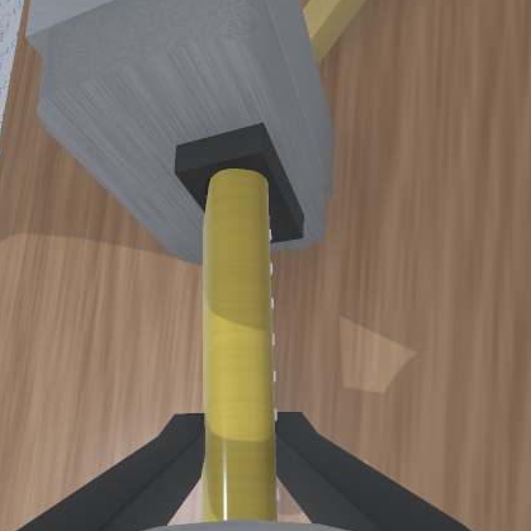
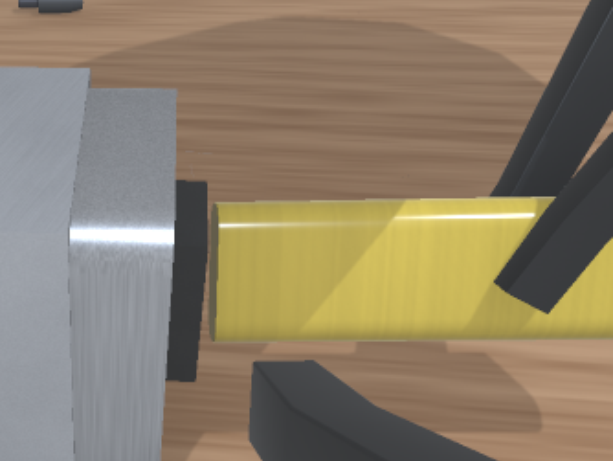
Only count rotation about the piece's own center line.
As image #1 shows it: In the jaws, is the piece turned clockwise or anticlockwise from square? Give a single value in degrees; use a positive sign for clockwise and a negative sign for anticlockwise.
+9
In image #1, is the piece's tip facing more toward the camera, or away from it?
Away
